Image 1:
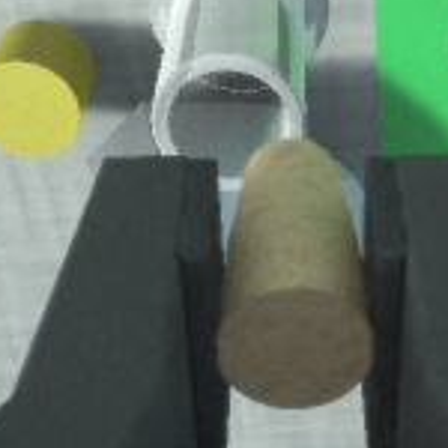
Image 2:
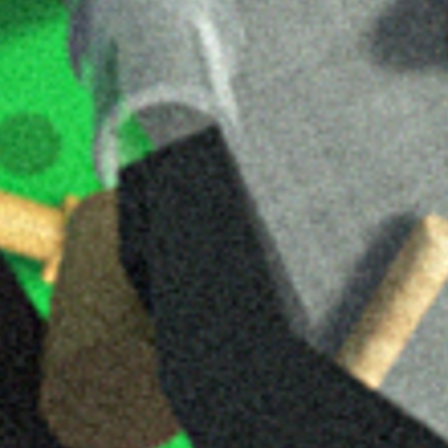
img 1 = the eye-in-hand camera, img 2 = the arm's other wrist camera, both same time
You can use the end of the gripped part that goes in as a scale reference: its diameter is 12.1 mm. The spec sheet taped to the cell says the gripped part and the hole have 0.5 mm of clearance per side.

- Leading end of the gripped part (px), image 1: (291, 180)
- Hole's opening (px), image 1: (229, 126)
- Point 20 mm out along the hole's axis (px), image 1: (220, 228)
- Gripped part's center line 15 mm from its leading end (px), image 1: (293, 266)
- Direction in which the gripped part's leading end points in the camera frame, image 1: [-0.08, -0.61, 0.79]
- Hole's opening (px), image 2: (167, 155)
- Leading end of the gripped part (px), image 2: (112, 228)
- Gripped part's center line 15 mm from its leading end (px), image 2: (115, 316)
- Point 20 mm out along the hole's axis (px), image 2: (180, 256)
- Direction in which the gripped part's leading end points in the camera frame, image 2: [-0.08, -0.61, 0.79]
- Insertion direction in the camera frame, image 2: [-0.09, -0.60, 0.79]
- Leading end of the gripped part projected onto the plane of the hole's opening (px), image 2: (111, 176)
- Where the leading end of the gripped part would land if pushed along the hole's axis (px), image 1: (291, 128)

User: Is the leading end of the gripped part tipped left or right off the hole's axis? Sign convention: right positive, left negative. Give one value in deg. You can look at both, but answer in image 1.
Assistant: 0

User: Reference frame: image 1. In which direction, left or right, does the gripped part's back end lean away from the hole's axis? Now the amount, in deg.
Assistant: 0°

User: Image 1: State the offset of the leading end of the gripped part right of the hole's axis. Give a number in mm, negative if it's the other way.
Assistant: 6.7

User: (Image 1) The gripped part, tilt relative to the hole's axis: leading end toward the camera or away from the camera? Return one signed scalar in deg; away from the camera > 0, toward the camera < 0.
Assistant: 0
